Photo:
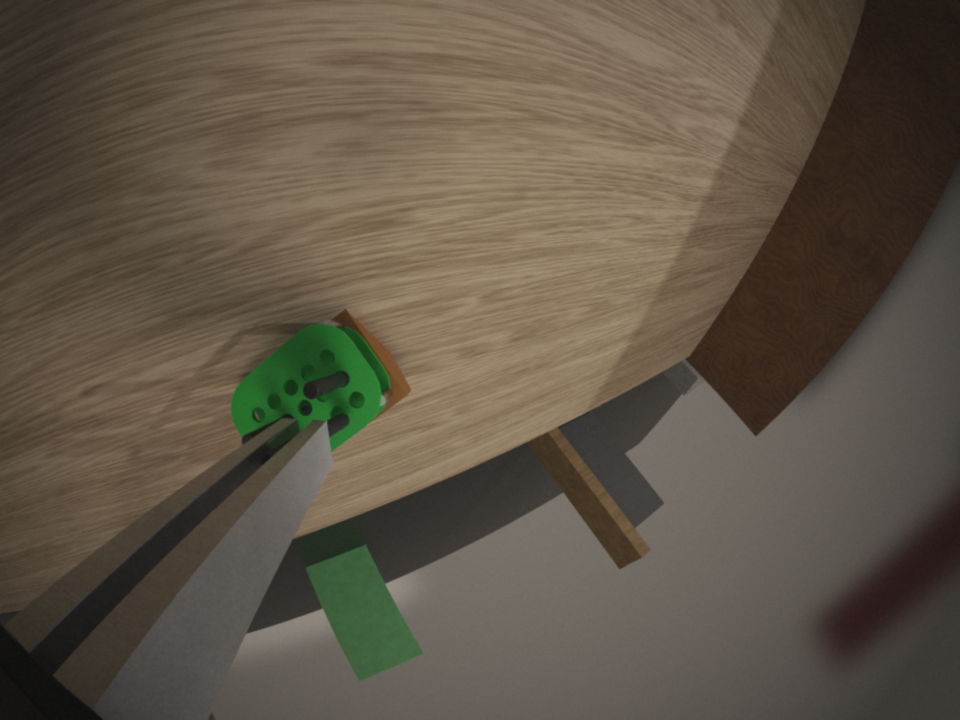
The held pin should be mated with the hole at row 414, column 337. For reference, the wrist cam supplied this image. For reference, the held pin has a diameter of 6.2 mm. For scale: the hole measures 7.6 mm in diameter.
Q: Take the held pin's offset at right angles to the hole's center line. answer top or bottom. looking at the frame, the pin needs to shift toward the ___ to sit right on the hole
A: top
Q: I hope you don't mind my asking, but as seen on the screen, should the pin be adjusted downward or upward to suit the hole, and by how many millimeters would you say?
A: Upward, 1 mm
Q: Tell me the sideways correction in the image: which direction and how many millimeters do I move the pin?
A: Left, 5 mm
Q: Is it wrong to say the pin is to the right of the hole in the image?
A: No
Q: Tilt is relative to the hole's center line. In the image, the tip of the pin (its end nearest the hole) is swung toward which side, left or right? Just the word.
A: right
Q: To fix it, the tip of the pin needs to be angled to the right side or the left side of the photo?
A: It needs to be angled to the left side.
